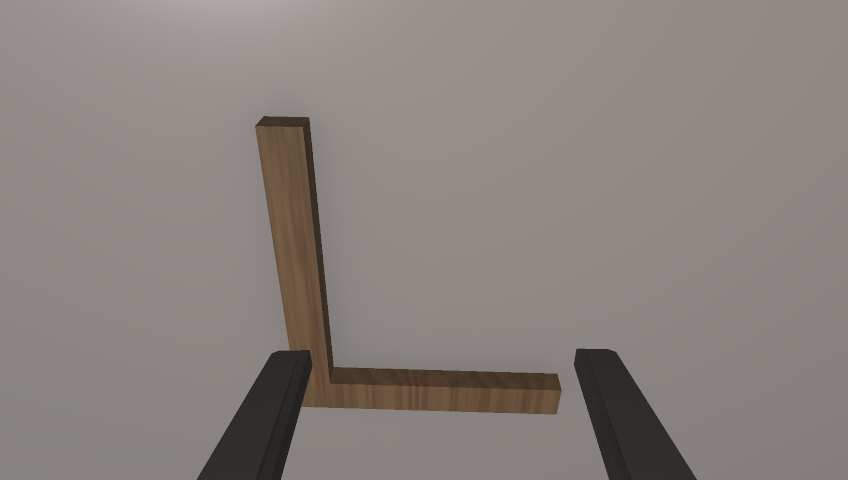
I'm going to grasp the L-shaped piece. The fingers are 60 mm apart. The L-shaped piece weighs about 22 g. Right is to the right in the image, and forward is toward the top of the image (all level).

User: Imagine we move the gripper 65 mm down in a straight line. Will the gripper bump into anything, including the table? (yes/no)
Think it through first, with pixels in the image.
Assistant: Path of the gripper's tip: (442, 356) to (440, 218)
Height above the table: 84 mm to 19 mm
Nothing is in the way.
Answer: no
